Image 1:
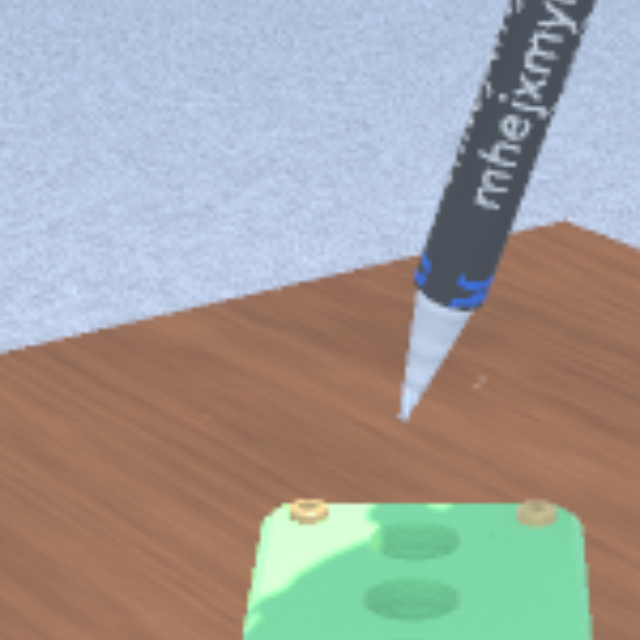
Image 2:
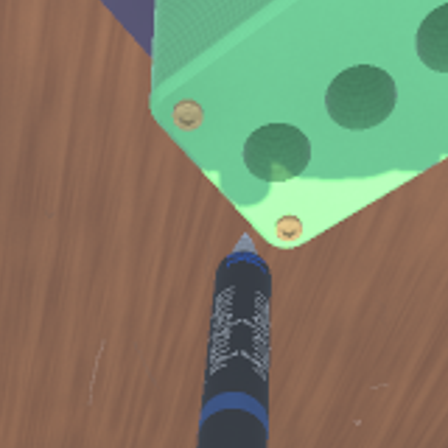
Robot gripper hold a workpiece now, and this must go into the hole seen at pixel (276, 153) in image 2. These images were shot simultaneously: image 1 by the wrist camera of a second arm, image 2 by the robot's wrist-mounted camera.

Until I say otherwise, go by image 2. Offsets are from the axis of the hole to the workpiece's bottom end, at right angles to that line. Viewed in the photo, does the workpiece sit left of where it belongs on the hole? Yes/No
Yes

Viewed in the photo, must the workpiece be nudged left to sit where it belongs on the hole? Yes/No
No

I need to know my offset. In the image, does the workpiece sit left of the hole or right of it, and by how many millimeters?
Left of it, 5.1 mm

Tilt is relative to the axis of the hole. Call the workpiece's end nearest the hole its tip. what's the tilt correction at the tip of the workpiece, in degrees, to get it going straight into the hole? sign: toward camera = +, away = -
+21°

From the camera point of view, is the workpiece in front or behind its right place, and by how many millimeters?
Behind, 5.5 mm
